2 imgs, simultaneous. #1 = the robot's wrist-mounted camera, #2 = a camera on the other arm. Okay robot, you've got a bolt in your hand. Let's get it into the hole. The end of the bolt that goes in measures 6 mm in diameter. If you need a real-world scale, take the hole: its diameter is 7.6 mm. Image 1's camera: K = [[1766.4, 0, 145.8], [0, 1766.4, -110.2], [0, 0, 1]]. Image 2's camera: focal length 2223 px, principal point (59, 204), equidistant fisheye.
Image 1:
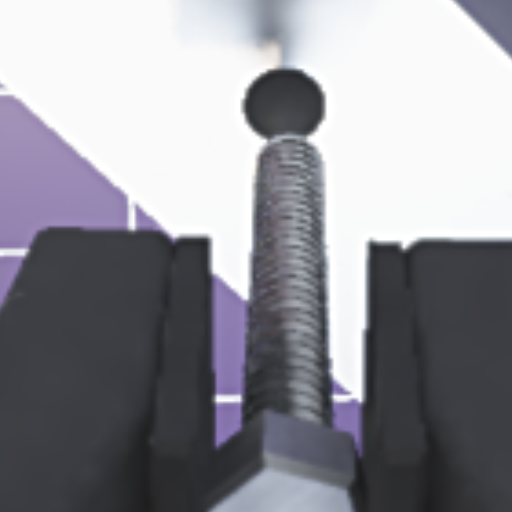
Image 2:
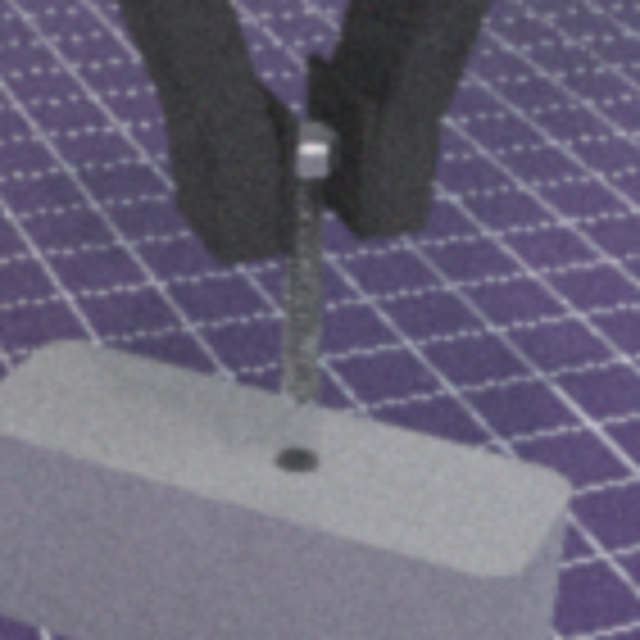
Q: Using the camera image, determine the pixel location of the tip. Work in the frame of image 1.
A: (289, 164)
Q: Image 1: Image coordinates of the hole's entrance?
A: (284, 106)
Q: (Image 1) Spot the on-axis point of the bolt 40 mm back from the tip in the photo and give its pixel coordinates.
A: (286, 485)
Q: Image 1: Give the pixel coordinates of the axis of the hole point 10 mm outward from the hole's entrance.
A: (289, 161)
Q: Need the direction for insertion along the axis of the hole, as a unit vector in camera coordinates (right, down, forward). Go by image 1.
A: [0.04, -0.34, 0.94]
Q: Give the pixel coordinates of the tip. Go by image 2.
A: (300, 396)
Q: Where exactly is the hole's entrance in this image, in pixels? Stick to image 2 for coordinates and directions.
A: (297, 460)
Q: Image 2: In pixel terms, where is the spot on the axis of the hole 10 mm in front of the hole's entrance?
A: (301, 405)
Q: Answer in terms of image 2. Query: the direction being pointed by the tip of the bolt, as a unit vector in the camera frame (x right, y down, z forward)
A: [0.03, 0.90, 0.44]
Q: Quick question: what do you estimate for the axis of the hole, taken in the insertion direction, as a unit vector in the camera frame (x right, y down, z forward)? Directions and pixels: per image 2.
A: [-0.01, 0.90, 0.43]
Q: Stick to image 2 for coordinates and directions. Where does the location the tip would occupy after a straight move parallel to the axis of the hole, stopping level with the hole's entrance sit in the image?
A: (295, 458)
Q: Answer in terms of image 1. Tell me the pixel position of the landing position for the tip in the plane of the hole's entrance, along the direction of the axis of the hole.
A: (284, 101)
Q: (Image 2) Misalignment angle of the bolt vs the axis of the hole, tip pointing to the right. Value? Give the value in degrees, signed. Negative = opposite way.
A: 2
